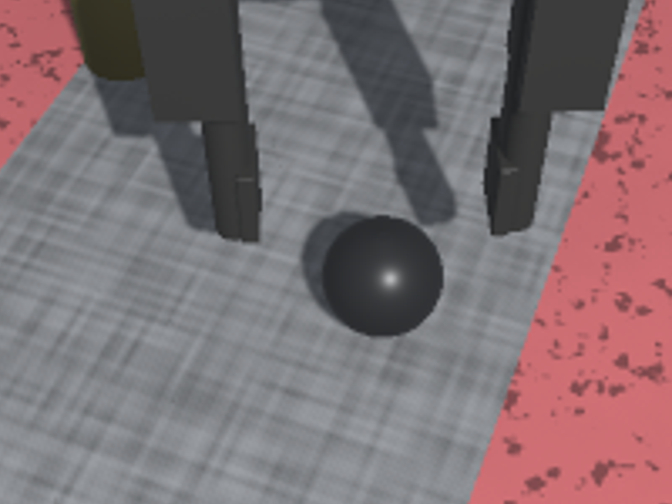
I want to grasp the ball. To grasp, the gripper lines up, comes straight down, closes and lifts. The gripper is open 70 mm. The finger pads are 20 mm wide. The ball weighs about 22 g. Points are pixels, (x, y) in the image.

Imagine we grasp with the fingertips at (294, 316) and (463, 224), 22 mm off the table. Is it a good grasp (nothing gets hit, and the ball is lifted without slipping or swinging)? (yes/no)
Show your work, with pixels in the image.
Way in: clear.
The fingers overlap it by 19 mm from their tips.
Width at the pads: 40 mm
Once gripped, the pads press on it about 10° from head-on.
Weight: about 22 g
Center of mass: (382, 276), 2 mm horizontally from the middle of where it's gripped
The pads can hold that.
Answer: yes
